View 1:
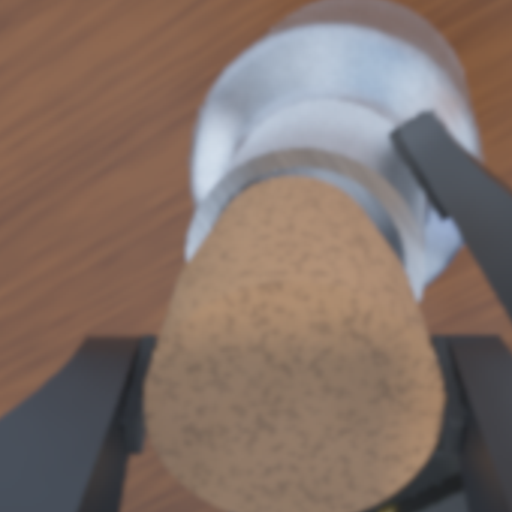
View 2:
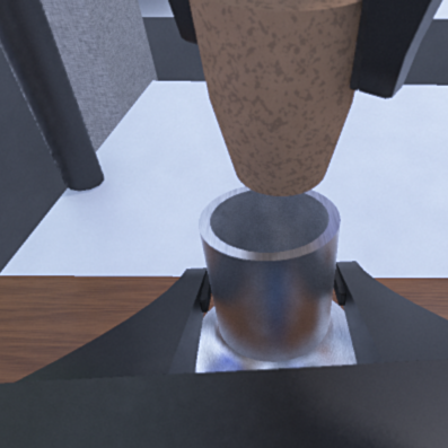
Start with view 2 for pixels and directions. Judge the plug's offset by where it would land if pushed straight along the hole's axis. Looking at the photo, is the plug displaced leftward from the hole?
No
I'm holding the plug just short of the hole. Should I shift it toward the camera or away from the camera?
I should shift it toward the camera.
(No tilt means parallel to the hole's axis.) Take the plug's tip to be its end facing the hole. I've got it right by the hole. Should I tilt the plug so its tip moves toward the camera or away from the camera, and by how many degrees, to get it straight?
Tip toward the camera, 10.7°
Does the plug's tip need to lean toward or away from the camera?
It needs to lean toward the camera.
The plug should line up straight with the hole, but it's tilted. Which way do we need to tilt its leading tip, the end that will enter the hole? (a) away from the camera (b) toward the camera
b
